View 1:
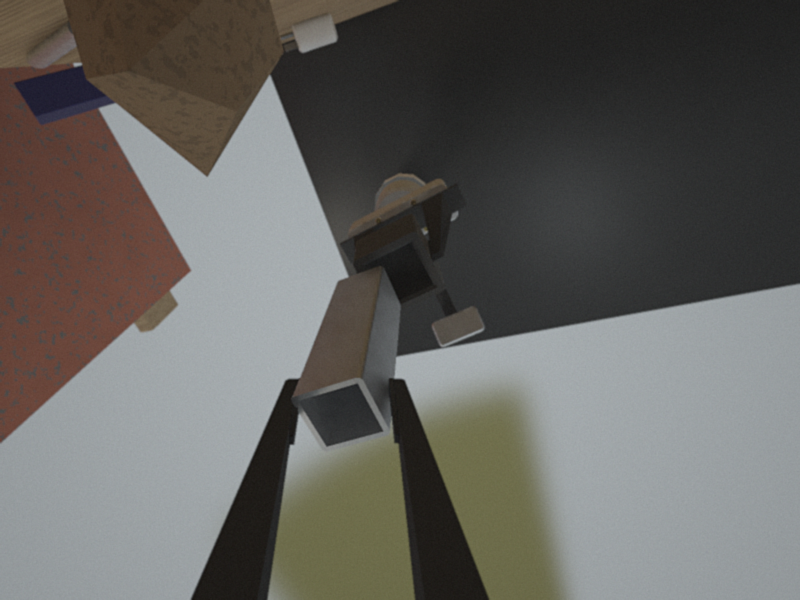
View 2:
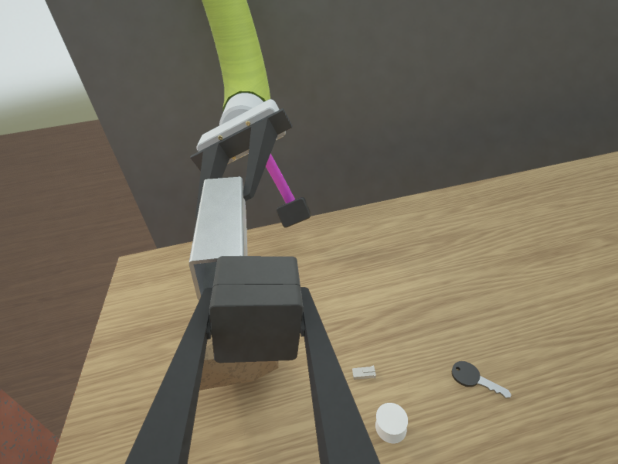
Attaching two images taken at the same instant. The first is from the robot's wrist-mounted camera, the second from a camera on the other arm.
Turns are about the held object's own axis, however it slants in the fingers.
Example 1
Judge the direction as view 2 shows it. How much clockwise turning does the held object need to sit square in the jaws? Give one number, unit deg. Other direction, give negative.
-26

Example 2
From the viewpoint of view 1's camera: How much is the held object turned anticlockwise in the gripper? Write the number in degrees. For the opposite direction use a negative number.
+26

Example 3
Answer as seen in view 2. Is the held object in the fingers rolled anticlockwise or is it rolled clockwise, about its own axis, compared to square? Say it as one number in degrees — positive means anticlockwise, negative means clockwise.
-26

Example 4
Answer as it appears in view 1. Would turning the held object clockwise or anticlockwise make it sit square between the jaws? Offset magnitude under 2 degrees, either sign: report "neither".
clockwise
